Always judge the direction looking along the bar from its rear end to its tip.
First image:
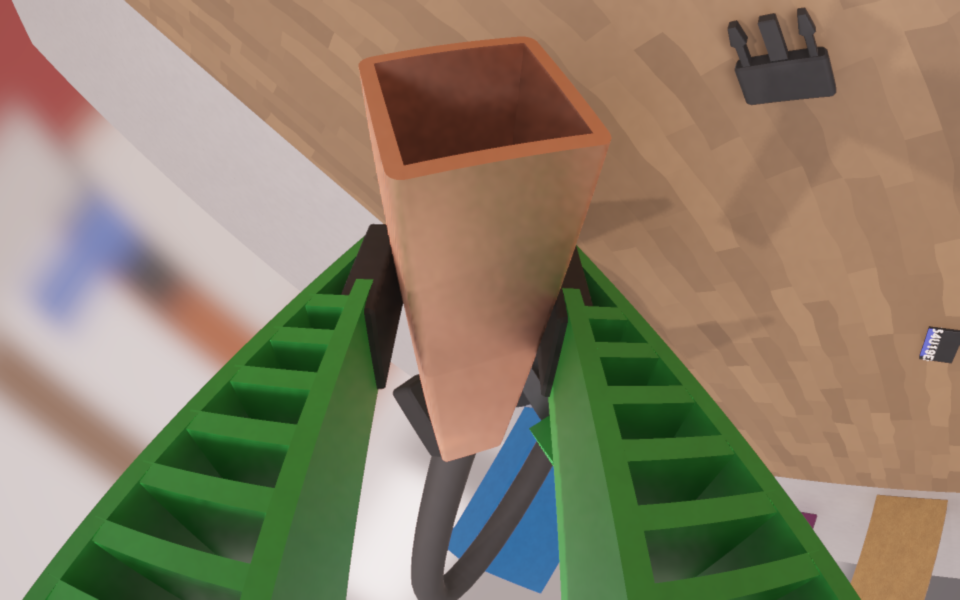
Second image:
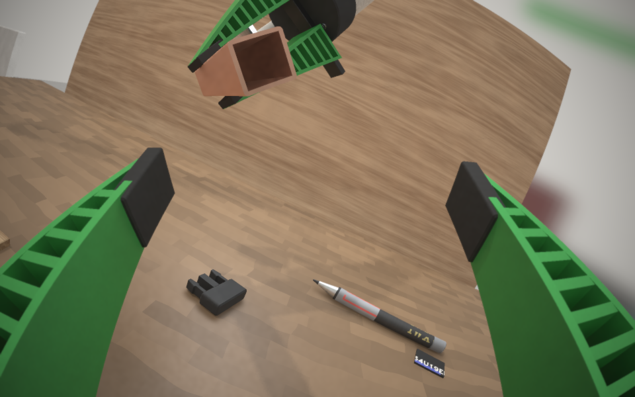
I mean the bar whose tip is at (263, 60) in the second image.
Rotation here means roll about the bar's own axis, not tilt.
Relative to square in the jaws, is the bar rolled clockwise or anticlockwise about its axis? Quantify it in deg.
anticlockwise, 19 deg
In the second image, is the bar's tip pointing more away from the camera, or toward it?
toward
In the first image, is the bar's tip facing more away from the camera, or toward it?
away
